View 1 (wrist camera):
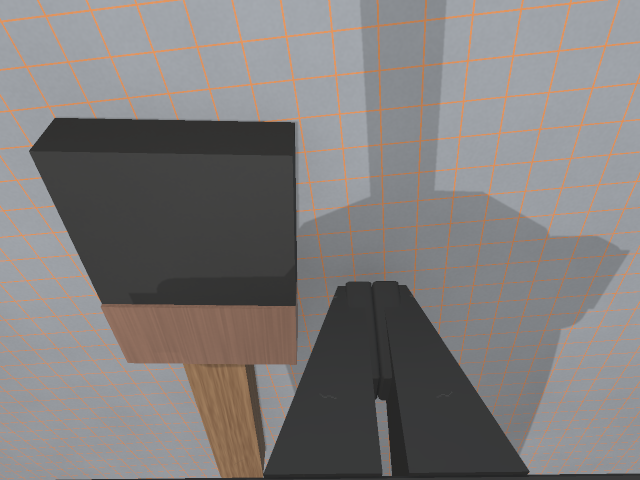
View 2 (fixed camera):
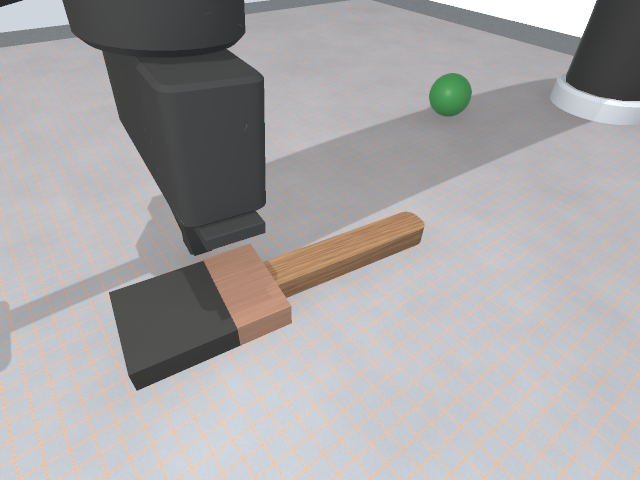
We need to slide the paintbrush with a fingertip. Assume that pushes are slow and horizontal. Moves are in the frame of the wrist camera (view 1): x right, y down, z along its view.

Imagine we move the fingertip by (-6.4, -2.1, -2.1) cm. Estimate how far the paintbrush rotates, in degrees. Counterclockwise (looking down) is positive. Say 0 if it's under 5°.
31

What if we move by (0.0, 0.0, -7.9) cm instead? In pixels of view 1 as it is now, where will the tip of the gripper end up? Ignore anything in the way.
(458, 389)

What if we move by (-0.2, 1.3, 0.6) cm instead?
(360, 338)

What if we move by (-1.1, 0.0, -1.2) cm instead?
(330, 299)
